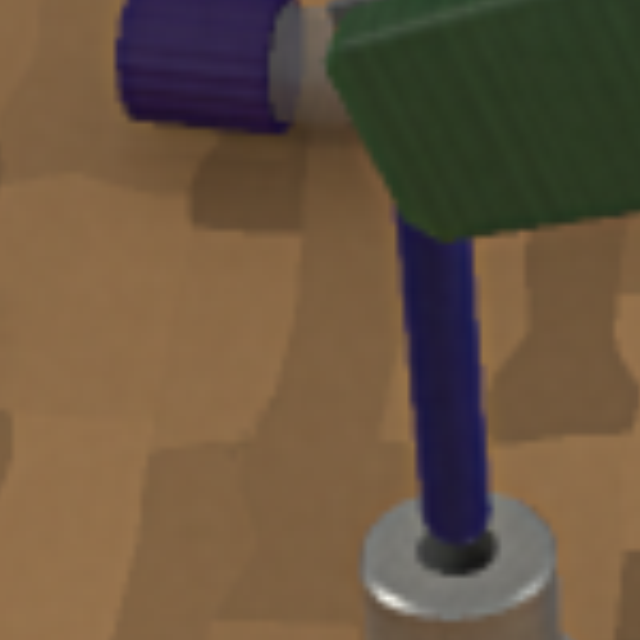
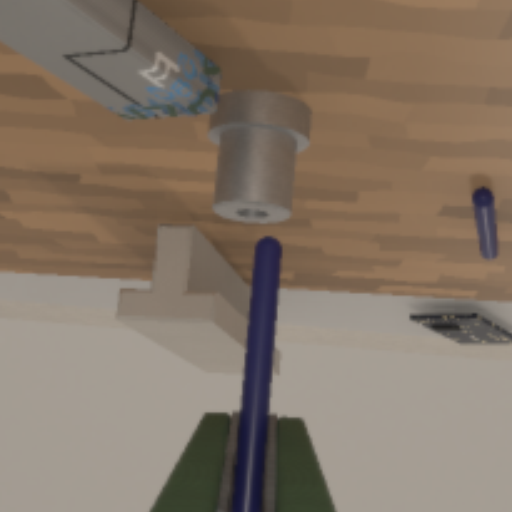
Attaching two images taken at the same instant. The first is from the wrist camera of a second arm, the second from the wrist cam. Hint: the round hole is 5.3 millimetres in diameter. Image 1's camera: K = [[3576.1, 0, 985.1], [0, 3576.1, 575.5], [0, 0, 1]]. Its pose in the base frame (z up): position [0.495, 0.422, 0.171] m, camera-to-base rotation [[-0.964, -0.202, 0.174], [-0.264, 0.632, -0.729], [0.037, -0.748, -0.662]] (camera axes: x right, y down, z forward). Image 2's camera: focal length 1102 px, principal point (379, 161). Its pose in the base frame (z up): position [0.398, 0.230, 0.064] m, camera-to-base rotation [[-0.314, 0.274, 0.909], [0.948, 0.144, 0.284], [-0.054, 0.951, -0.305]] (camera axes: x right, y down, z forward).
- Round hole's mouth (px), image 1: (457, 548)
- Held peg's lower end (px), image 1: (458, 537)
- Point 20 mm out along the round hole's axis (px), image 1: (437, 300)
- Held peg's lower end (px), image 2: (269, 236)
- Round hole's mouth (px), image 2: (251, 213)
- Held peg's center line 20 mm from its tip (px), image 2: (258, 361)
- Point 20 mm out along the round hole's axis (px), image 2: (240, 336)
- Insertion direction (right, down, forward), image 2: [0.05, -0.95, 0.31]
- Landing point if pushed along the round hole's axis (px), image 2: (271, 213)
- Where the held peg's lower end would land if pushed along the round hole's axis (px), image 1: (461, 581)
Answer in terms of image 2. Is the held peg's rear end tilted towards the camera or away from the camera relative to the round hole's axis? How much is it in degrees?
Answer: 0.1° towards
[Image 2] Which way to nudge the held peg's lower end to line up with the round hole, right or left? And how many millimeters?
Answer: 3 mm left
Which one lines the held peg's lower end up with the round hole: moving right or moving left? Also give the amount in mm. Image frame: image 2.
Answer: 3 mm left
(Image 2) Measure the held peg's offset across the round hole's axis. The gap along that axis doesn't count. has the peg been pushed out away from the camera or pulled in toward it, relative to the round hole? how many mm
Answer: pulled in toward the camera, 1 mm
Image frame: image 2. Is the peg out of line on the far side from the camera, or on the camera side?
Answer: On the camera side, 1 mm.
